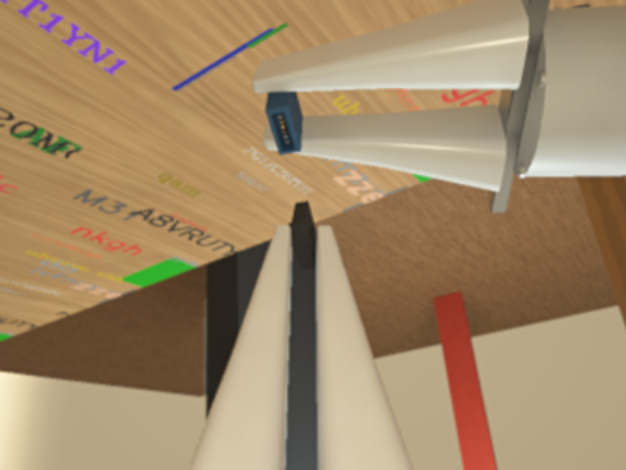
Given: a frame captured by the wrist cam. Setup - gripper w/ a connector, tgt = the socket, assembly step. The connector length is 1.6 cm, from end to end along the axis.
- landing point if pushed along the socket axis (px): (308, 167)
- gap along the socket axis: 29 mm
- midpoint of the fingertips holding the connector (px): (303, 241)
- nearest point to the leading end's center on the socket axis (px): (278, 184)
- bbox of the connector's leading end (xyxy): [294, 200, 318, 240]
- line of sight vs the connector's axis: 32 deg
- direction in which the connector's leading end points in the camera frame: [0.06, -0.58, 0.81]
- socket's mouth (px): (283, 132)
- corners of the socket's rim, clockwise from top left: (270, 114), (284, 111), (295, 149), (282, 151)
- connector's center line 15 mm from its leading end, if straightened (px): (305, 254)
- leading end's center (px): (307, 221)

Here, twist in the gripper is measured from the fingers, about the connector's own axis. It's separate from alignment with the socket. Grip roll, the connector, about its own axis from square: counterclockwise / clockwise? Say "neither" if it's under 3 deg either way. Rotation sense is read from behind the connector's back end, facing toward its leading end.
counterclockwise

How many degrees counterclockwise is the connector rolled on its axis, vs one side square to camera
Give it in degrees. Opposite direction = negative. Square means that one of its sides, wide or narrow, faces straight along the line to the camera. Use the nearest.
21

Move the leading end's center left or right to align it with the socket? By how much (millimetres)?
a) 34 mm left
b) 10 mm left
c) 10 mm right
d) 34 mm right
b

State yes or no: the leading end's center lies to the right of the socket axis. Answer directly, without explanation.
yes

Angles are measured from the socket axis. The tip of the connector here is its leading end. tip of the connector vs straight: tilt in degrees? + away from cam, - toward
+10°

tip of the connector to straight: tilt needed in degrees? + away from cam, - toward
-10°

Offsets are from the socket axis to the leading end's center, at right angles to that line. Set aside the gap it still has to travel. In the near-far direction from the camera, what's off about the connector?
It's too far from the camera.

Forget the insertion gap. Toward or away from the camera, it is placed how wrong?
Too far away from the camera

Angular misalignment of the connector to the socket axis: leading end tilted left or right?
right

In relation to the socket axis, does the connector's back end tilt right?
no
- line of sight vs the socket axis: 33 deg
